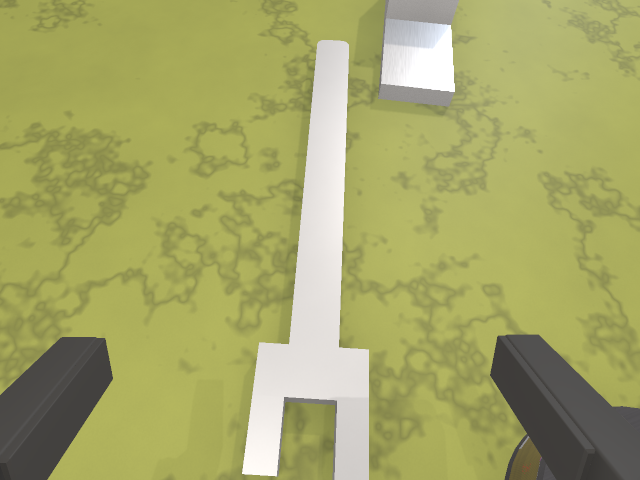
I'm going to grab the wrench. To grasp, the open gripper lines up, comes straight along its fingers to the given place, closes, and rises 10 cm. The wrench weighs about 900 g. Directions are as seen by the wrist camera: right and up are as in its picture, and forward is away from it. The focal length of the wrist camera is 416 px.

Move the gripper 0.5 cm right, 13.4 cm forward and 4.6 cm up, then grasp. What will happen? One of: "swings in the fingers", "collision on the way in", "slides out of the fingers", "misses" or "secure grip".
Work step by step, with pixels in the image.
Open fingertips: [234, 214] and [407, 215]
Their height above the table: 1.0 cm
Way in: clear.
The fingers overlap it by 1.5 cm from their tips.
Width at the pads: 2.5 cm
Once gripped, the pads press on it about 5° from head-on.
Weight: about 900 g
Center of mass: [321, 221]
The pads can hold that.
Answer: secure grip

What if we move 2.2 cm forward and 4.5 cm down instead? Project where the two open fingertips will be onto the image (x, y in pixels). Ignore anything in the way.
[145, 479] and [464, 474]
